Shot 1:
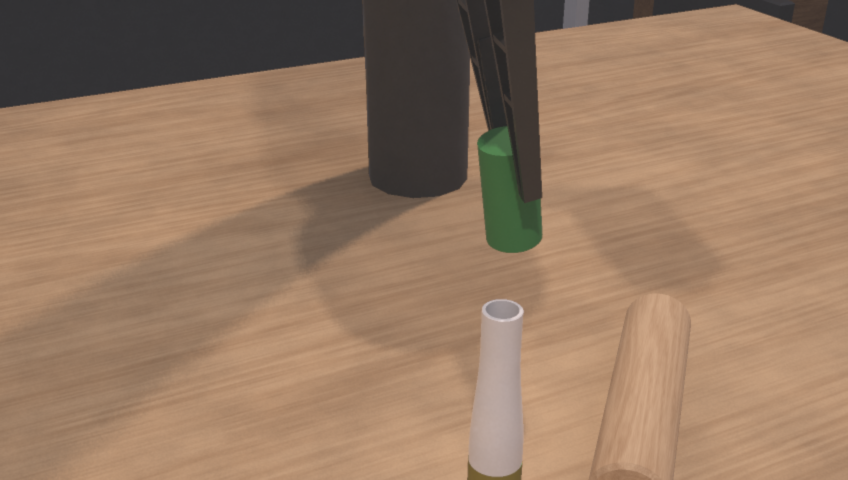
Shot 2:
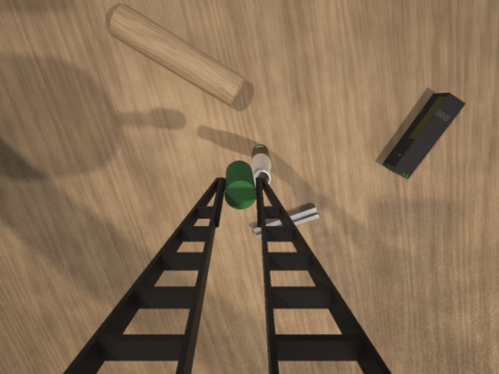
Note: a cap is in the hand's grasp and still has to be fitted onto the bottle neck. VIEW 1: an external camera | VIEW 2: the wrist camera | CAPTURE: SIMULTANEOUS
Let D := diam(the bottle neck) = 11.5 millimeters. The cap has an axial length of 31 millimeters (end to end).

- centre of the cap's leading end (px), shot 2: [239, 172]
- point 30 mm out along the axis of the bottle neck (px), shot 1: [507, 212]
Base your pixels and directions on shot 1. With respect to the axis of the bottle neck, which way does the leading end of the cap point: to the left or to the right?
right
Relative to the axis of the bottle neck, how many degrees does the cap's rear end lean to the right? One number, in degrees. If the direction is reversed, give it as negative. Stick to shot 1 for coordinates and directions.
-6.0
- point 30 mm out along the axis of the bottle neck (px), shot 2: [263, 192]
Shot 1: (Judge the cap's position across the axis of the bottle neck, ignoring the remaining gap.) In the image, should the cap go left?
Yes
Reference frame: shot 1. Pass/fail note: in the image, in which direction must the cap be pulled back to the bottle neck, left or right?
Left
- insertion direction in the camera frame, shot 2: [0.02, -0.28, 0.96]
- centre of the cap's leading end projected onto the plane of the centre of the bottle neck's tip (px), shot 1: [511, 281]
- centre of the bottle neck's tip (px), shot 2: [262, 178]
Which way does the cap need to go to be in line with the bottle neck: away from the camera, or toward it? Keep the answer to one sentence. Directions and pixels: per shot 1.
It needs to go toward the camera.
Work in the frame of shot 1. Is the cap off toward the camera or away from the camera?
away from the camera
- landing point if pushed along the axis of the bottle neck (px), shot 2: [240, 167]
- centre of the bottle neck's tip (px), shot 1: [502, 309]
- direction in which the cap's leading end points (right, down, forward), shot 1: [0.11, 0.82, 0.56]
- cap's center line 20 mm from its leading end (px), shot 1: [509, 176]
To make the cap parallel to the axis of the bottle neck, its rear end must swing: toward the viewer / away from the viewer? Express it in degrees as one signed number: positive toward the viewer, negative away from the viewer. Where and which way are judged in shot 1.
-7.0
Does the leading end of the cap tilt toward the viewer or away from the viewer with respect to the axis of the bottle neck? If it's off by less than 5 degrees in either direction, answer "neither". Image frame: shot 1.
away
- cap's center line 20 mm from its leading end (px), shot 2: [240, 186]
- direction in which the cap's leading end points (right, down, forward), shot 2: [-0.06, -0.41, 0.91]
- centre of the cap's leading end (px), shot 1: [514, 237]
